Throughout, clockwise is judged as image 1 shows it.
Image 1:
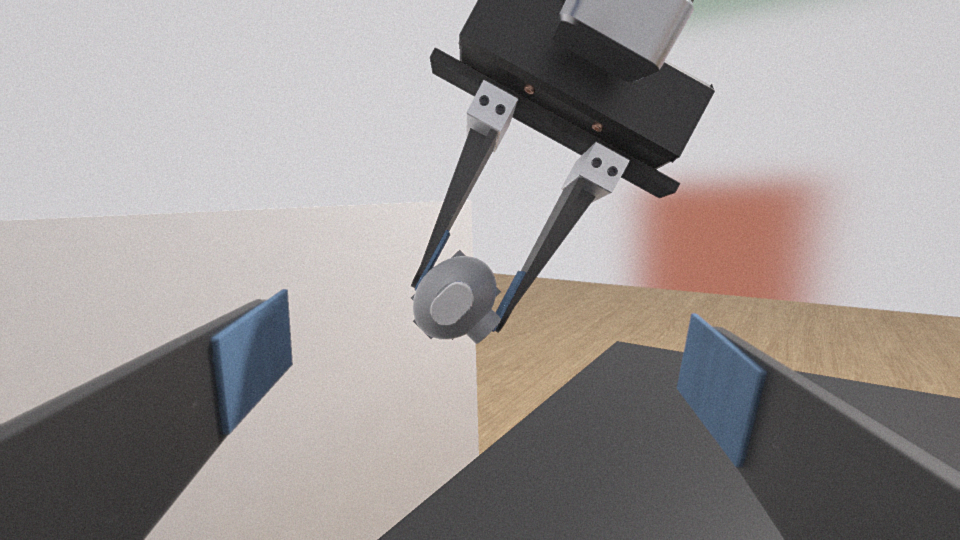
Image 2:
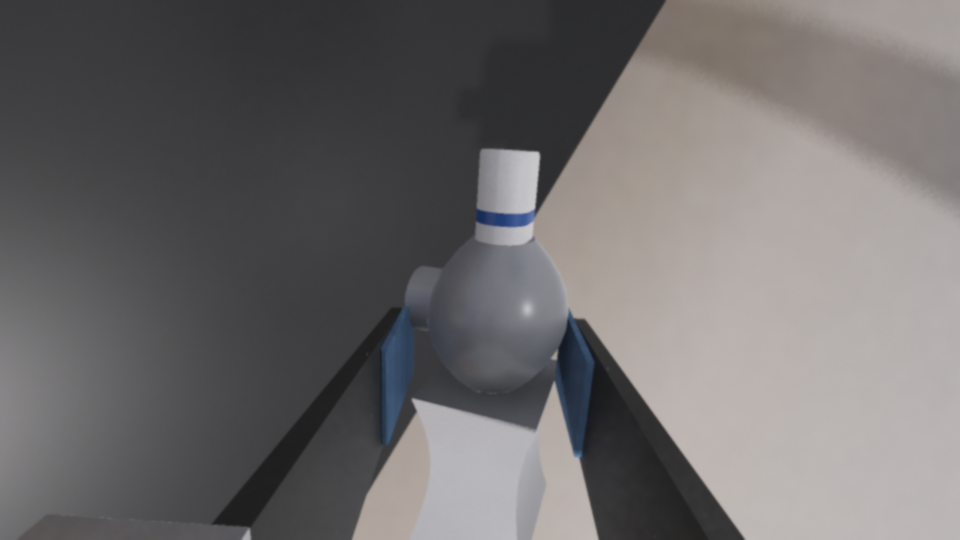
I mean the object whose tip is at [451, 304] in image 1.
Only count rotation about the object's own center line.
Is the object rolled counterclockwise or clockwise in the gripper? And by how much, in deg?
Clockwise, 17°
